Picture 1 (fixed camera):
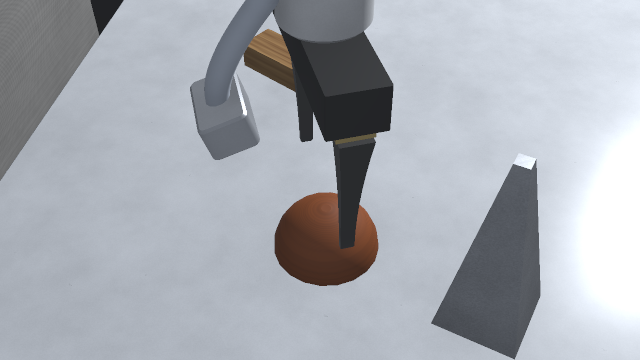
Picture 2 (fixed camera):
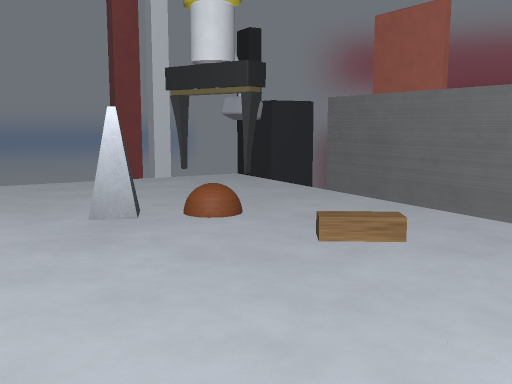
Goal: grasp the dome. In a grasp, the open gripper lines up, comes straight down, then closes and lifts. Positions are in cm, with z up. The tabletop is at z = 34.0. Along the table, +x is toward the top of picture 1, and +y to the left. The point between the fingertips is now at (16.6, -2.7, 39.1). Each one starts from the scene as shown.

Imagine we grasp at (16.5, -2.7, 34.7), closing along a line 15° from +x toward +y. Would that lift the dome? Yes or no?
Yes

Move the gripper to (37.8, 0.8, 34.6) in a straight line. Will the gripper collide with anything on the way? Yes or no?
Yes

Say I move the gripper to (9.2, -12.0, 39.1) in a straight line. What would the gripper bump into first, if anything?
Nothing

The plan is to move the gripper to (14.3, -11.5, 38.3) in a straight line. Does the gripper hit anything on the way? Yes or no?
Yes
